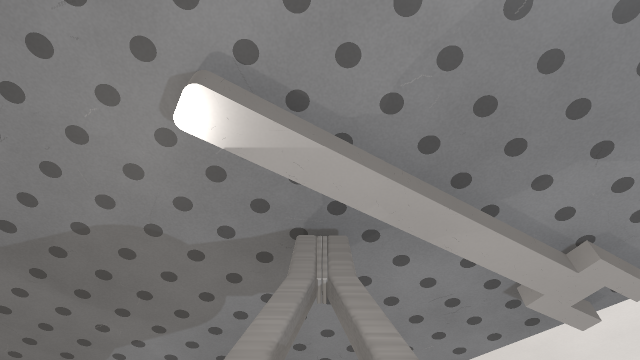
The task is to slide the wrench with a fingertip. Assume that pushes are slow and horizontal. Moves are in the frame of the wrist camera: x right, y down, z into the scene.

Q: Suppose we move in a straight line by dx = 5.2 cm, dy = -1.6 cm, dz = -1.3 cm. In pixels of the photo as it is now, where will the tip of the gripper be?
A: (484, 204)

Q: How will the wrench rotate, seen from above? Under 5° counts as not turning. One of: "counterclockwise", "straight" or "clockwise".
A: clockwise
